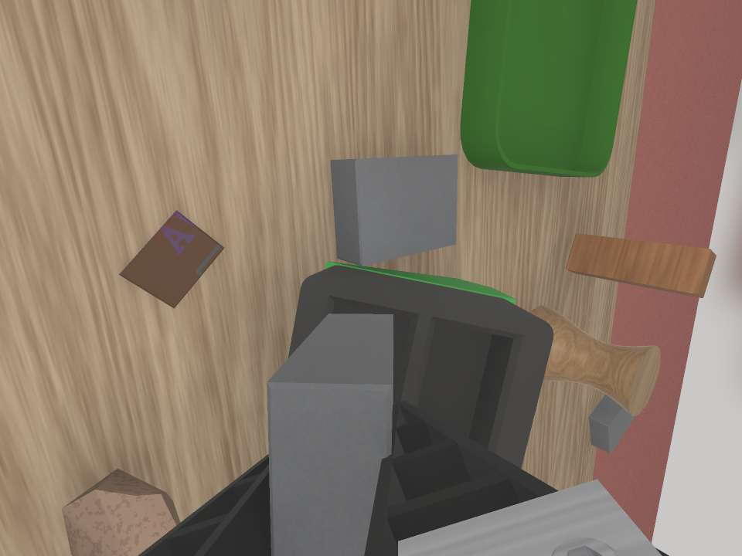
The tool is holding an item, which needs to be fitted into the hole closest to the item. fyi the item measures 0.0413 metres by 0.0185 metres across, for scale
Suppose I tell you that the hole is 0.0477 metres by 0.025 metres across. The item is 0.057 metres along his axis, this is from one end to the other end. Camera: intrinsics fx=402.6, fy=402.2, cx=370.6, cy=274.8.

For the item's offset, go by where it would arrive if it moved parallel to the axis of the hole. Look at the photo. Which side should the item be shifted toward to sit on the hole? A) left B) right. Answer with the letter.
A

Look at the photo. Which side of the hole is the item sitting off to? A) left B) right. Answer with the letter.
B

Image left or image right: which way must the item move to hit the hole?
Image left

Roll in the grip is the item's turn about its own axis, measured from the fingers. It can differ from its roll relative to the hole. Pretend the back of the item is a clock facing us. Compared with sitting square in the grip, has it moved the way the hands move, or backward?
It has moved the way the hands move, 21°.

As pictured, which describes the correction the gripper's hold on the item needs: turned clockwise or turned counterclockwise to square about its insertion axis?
It needs to be turned counterclockwise.

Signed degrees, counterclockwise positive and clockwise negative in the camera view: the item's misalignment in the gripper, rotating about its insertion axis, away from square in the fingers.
-21°

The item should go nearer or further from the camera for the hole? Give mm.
Further, 4.3 mm.

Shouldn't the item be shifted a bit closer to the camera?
No

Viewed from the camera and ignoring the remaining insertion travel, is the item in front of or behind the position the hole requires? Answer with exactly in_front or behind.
in_front

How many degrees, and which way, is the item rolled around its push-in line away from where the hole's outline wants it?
11° counterclockwise.

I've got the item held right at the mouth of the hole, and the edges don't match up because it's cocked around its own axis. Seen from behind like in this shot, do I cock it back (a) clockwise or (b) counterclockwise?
a
